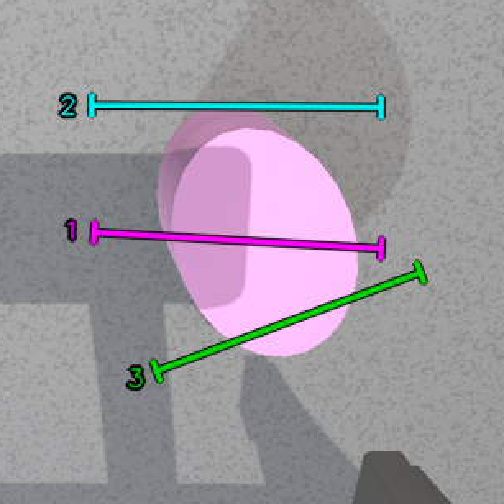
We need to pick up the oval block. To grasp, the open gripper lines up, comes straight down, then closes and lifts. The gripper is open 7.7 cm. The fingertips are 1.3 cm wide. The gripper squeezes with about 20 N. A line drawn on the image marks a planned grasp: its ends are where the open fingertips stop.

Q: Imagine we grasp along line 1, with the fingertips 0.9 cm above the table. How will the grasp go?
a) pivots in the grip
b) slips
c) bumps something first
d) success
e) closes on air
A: d
